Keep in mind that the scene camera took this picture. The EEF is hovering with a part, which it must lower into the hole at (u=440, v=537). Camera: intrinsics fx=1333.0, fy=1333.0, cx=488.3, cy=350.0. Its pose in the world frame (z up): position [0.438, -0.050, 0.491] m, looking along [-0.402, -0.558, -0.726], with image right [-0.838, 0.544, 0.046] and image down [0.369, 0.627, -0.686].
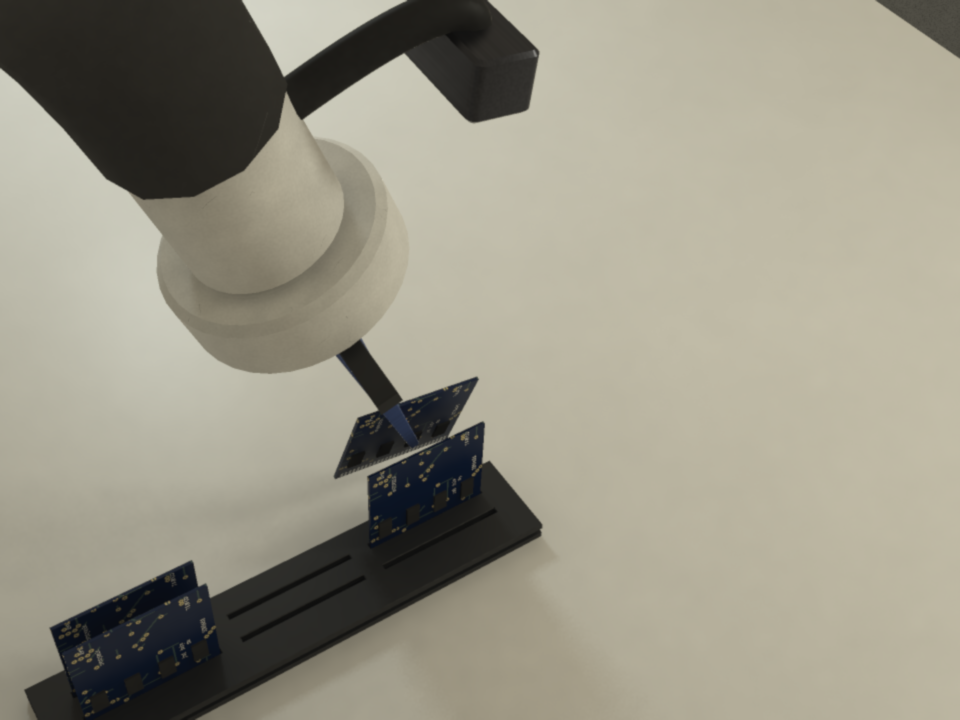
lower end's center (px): (391, 457)
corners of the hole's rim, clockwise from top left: (382, 564), (493, 507), (496, 511), (385, 568)
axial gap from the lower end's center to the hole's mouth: 18 mm
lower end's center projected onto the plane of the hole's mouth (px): (391, 481)
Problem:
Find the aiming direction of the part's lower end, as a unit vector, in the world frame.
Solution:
[0.09, -0.28, -0.96]
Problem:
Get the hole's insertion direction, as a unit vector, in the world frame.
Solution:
[0.00, 0.00, -1.00]
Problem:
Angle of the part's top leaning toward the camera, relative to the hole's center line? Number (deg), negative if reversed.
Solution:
11
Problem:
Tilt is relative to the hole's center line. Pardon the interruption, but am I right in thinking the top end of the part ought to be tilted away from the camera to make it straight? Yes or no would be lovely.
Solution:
Yes
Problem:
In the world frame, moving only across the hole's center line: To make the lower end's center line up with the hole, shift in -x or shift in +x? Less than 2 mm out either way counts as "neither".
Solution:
-x
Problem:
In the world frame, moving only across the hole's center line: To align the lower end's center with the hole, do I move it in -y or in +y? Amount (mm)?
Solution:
+y, 38 mm
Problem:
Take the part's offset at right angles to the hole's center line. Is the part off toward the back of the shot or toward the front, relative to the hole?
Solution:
Toward the back
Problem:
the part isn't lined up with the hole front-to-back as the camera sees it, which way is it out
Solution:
back, away from the camera
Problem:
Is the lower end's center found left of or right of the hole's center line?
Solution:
left
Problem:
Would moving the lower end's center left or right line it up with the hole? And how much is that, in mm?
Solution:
right, 22 mm
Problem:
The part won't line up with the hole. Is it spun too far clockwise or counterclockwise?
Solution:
It's spun 3° too far clockwise.
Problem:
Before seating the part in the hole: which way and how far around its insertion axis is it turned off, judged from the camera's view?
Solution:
clockwise 3°
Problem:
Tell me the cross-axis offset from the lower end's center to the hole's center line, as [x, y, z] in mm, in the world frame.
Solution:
[-2.9, 37.8, 0.0]
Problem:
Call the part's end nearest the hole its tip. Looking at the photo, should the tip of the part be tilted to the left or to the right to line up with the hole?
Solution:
To the right.
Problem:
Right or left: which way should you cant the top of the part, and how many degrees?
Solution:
Left, 13 degrees
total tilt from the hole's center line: 17°
